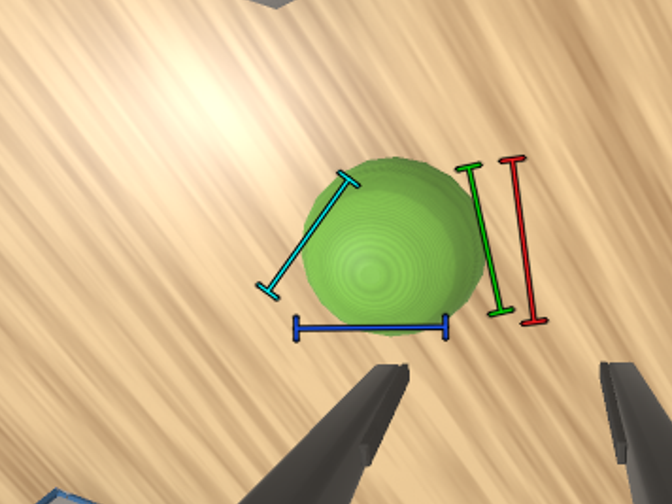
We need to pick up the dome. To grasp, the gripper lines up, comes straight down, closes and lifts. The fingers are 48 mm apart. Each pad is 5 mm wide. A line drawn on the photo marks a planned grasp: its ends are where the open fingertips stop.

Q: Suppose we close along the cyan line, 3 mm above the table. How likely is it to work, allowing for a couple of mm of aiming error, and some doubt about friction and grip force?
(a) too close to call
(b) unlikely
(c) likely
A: b
